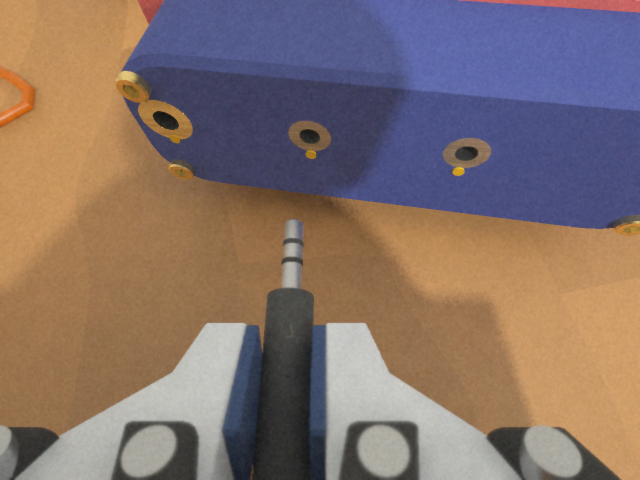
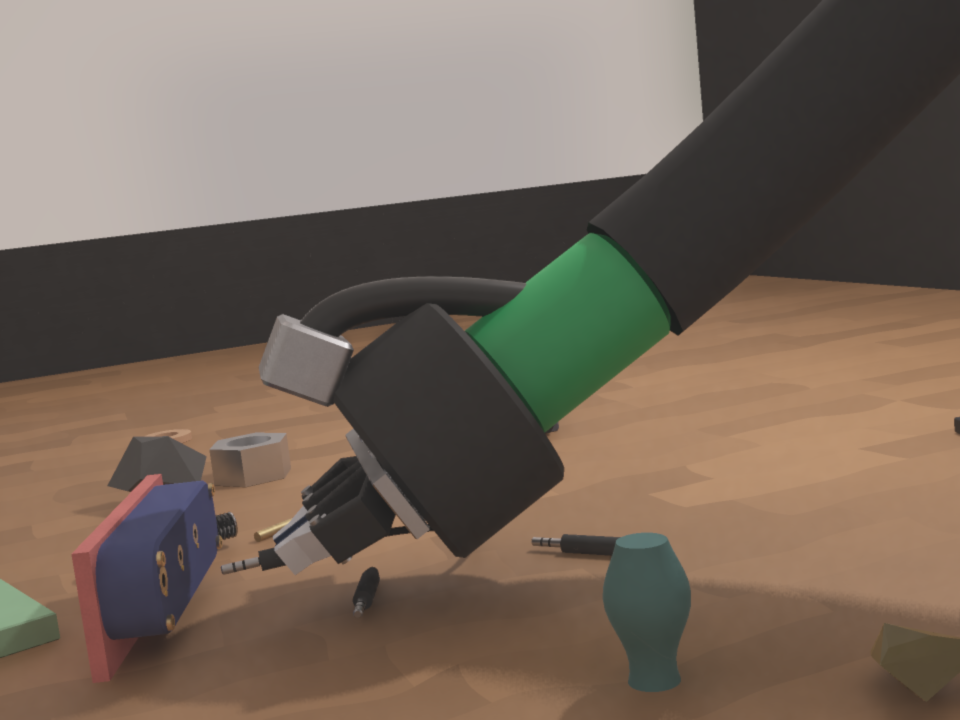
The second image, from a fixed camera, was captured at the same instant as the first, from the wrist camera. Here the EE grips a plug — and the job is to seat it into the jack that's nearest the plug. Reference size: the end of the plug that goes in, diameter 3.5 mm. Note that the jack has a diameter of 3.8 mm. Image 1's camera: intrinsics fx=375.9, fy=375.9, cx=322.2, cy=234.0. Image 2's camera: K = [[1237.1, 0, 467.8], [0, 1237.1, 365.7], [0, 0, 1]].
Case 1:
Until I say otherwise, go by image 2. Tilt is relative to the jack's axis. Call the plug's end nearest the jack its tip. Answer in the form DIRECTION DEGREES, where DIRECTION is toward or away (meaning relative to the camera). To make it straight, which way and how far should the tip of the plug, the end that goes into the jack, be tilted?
away 8
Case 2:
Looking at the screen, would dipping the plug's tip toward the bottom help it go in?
No
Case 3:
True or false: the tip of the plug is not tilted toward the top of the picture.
True
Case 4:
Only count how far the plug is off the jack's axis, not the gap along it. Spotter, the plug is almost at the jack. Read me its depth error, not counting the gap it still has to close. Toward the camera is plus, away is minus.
-1.4 mm
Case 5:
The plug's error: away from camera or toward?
Away from the camera.
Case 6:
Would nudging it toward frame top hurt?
No
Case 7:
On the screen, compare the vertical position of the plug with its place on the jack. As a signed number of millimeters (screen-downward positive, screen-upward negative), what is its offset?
+6.8 mm
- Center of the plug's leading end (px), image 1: [294, 222]
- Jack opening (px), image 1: [309, 136]
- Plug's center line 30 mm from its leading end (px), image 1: [285, 408]
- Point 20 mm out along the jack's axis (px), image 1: [285, 236]
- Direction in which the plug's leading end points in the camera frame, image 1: [0.00, -0.85, 0.53]
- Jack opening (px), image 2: [180, 555]
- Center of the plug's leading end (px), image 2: [221, 570]
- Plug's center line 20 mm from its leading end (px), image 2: [276, 557]
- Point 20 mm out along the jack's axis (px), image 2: [236, 549]
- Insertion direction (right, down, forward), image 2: [-0.99, 0.11, 0.00]
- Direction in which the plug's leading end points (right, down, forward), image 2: [-0.96, 0.21, -0.16]
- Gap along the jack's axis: 13.8 mm
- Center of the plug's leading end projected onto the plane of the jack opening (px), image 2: [182, 574]
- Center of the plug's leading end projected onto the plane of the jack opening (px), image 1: [308, 161]
